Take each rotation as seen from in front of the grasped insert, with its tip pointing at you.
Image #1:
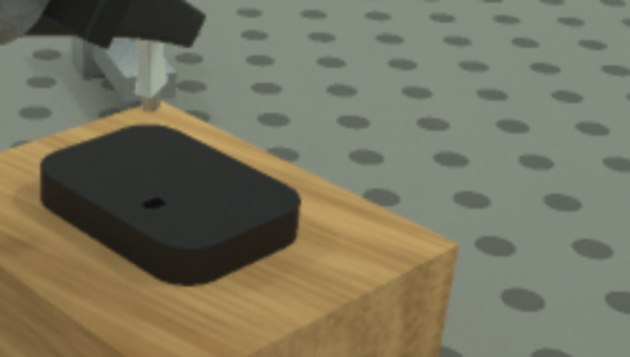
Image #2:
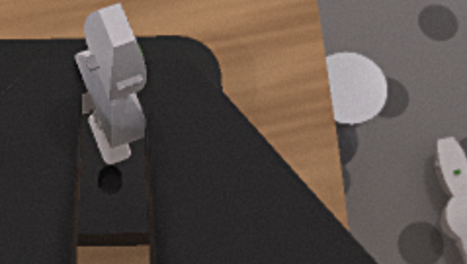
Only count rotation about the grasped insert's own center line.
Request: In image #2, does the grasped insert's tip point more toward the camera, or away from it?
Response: Away
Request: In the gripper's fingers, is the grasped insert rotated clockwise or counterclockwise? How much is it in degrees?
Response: Clockwise, 21°
